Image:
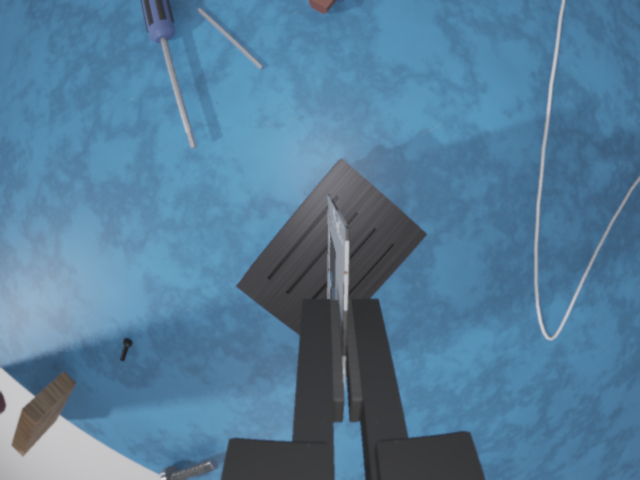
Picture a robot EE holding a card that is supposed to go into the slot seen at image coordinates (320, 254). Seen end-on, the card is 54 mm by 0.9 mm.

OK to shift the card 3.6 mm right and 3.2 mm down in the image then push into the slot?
Not yet. That move goes the wrong way. Turn the card 40 degrees clockwise, as seen from its tail end. Shift the card 3.6 mm left and 3.2 mm down in the image. Then push it straight in.
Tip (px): [328, 249]
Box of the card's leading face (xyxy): [327, 196, 329, 298]
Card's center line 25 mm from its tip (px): [331, 264]
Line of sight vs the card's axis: 15 degrees
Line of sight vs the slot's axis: 14 degrees
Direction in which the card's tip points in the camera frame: [-0.03, -0.22, 0.97]
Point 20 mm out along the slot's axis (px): [320, 264]
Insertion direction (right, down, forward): [0.00, -0.20, 0.98]
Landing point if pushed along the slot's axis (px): [328, 247]
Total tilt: 2 degrees
